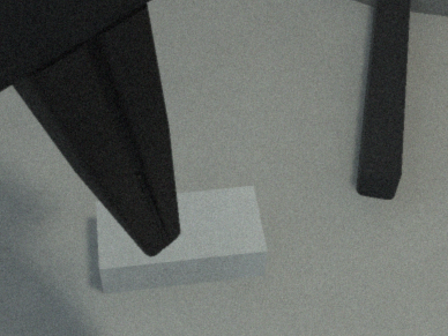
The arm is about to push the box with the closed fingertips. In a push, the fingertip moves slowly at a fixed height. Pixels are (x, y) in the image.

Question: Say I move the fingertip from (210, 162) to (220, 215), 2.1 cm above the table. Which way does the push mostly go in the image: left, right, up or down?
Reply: down

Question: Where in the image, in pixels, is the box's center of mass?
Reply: (180, 238)

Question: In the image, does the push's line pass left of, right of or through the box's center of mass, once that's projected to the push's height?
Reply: Right of it

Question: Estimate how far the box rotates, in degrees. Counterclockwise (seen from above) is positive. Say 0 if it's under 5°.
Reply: -18
